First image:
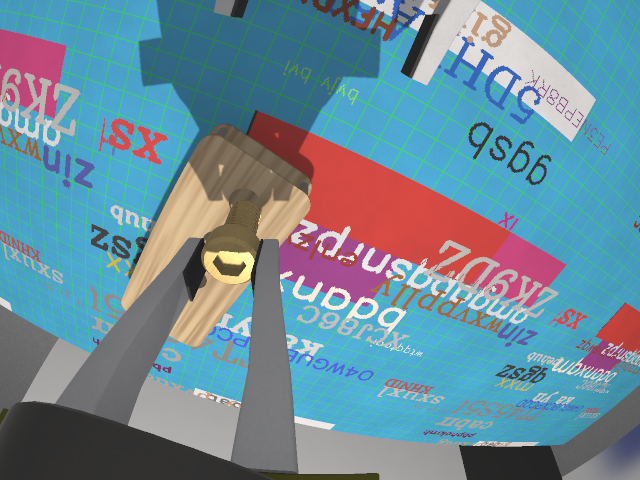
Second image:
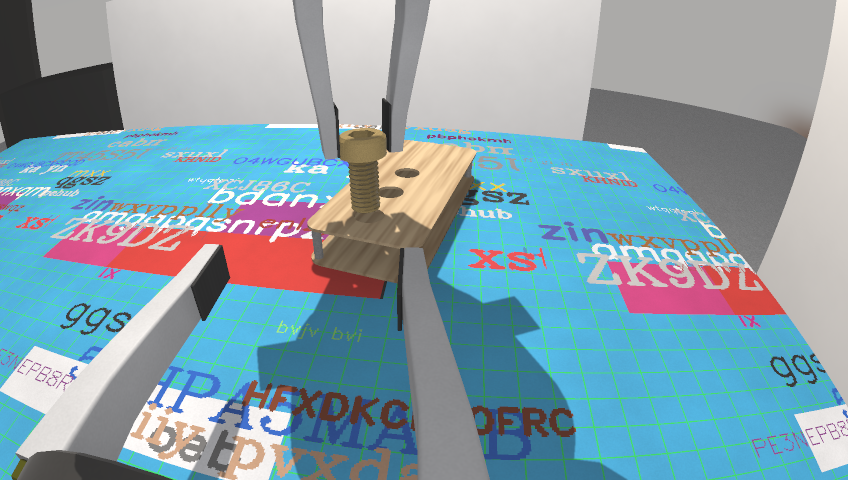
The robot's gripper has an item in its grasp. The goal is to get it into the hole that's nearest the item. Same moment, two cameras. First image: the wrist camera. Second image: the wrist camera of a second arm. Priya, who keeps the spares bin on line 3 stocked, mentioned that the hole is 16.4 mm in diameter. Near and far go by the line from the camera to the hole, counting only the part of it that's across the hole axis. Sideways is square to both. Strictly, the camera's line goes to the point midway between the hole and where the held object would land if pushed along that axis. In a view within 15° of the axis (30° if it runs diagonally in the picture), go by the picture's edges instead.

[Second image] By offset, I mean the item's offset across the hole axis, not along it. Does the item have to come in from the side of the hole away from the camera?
Yes

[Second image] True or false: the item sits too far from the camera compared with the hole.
True

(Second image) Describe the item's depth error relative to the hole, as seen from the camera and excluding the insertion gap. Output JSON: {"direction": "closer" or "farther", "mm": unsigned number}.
{"direction": "farther", "mm": 4}

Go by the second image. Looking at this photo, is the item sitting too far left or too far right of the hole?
It's sitting too far left.

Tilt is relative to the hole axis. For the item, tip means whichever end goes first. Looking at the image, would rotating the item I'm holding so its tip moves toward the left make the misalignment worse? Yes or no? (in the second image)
No
